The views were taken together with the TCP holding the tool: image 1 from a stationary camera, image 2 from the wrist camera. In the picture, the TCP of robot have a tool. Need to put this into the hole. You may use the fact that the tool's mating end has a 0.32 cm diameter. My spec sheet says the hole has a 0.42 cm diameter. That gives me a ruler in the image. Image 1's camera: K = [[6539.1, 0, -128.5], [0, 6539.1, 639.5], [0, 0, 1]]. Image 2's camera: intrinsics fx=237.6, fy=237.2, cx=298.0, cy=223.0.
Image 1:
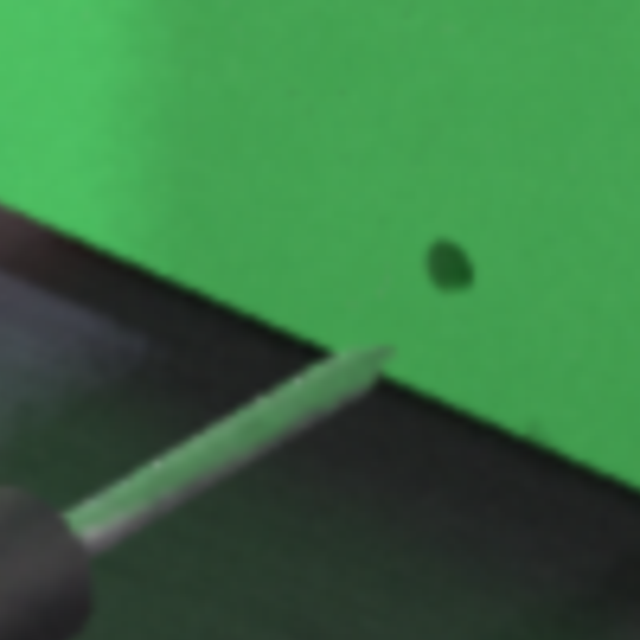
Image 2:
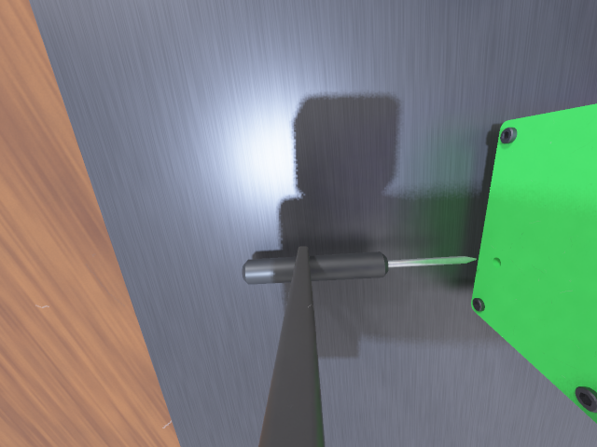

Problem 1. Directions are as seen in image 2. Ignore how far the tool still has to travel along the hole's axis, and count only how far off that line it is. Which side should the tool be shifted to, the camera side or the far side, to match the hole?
The camera side, 3.6 mm.

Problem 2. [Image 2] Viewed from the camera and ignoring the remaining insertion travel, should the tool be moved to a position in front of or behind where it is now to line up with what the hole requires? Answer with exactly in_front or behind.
in_front

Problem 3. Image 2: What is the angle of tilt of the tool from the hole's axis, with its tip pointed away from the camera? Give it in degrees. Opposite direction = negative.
-1

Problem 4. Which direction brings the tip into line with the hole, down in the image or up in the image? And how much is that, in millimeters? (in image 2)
1.6 mm down

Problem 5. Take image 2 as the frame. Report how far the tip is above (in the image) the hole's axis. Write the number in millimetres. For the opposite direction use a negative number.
1.6

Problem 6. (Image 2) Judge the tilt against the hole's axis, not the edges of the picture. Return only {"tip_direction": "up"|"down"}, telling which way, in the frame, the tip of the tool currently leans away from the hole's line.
{"tip_direction": "up"}

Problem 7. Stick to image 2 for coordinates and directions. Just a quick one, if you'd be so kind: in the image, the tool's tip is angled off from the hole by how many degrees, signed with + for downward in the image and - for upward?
-2°
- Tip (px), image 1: [395, 347]
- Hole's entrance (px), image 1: [449, 269]
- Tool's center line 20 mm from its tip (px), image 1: [212, 456]
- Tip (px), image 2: [476, 259]
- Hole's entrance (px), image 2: [496, 262]
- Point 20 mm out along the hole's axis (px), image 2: [445, 263]
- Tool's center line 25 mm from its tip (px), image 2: [415, 262]
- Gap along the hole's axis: 5.5 mm
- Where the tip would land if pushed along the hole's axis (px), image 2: [489, 258]
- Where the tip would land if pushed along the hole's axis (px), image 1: [446, 319]

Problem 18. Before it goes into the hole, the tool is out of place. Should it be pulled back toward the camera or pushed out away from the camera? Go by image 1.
Pulled back
